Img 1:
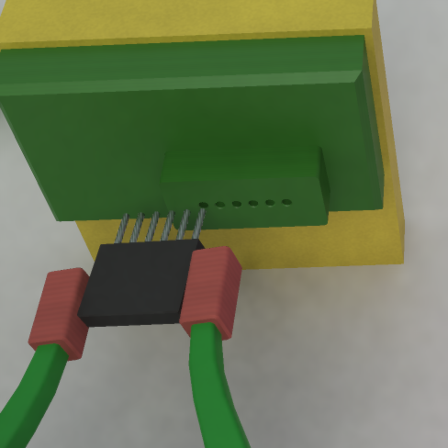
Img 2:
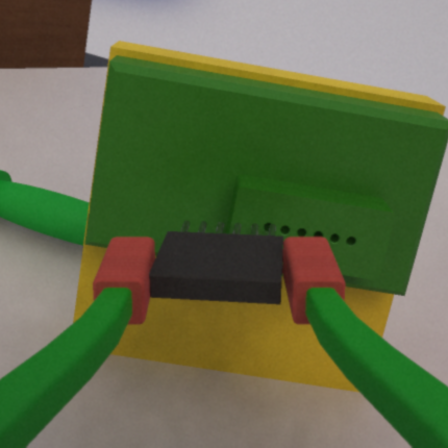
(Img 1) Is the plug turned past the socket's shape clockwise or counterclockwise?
counterclockwise

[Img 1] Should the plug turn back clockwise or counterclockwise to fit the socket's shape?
clockwise

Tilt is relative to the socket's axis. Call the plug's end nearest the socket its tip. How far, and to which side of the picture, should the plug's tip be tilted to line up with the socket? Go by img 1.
5° to the left

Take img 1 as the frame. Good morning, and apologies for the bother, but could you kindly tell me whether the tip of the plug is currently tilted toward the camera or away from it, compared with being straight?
Toward

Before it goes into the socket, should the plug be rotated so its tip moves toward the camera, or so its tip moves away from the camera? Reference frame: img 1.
It should be rotated so its tip moves away from the camera.

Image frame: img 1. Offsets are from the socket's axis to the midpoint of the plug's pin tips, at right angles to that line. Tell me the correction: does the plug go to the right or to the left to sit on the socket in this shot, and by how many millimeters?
To the right, 15.9 millimeters

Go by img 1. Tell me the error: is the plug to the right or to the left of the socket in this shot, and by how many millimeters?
To the left, 15.9 millimeters

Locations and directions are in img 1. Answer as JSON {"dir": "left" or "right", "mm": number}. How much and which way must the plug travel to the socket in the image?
{"dir": "right", "mm": 15.9}

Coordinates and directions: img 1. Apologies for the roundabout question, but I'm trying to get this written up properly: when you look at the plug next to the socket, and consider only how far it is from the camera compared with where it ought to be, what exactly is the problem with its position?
It's too far from the camera

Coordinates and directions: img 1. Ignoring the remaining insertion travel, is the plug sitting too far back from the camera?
Yes.
